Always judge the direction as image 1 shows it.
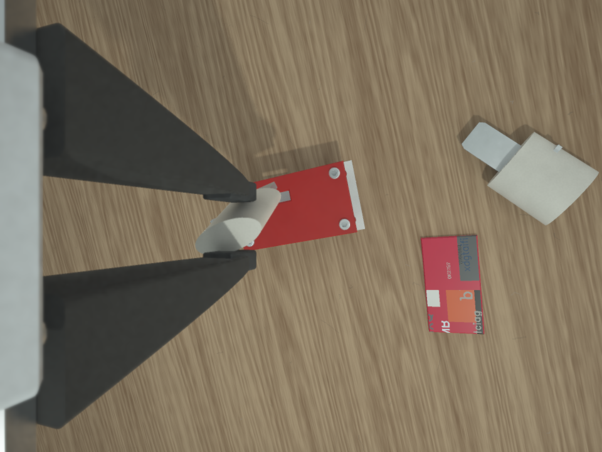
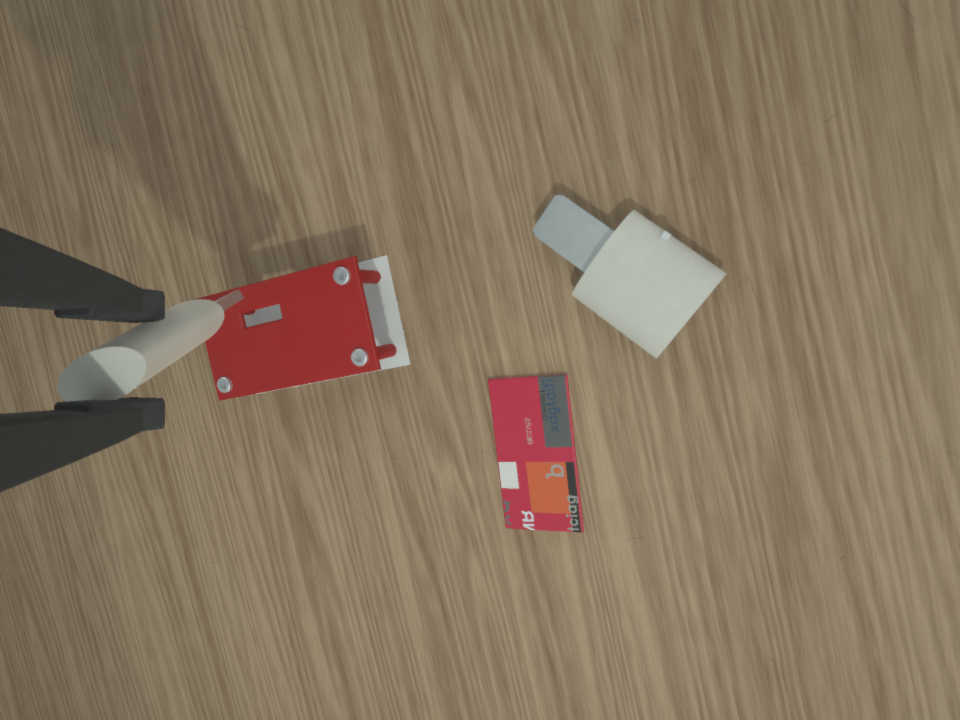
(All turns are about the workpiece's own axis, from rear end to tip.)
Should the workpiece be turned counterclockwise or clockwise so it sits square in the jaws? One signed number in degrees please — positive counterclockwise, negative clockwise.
-22
